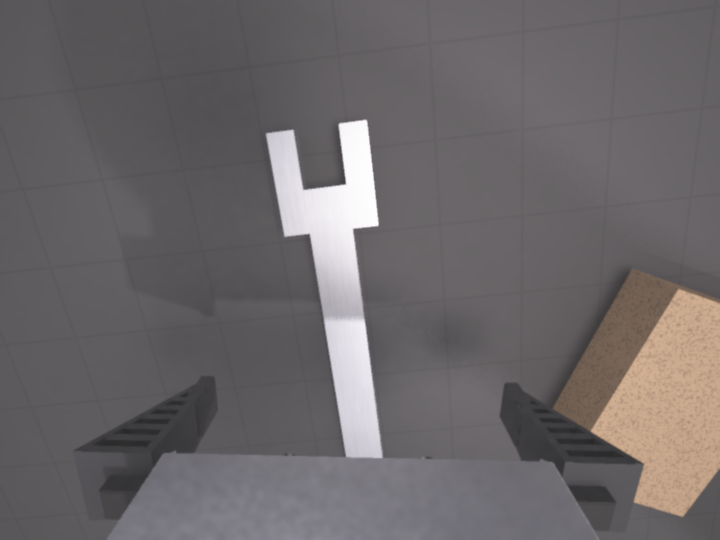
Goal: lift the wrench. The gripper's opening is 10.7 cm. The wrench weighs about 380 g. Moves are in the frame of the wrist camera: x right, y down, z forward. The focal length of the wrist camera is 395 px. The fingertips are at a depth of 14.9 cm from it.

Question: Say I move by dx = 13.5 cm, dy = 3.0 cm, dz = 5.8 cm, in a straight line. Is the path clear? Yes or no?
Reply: No
